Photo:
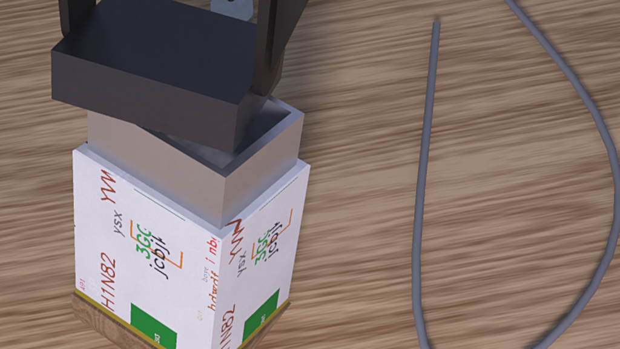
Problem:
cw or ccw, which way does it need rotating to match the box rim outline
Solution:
cw

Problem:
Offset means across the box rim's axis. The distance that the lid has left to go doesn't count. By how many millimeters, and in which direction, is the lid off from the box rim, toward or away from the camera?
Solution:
4.2 mm away from the camera

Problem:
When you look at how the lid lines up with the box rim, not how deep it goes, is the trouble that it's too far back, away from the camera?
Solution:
Yes

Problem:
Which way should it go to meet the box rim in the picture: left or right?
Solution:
Right

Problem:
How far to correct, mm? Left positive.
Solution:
-8.8 mm

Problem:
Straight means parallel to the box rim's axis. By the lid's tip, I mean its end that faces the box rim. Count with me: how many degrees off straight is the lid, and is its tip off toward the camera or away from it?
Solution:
4 degrees, toward the camera.

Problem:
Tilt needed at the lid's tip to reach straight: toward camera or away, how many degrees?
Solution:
Away, 4°

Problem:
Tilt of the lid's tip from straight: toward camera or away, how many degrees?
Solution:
Toward, 4°
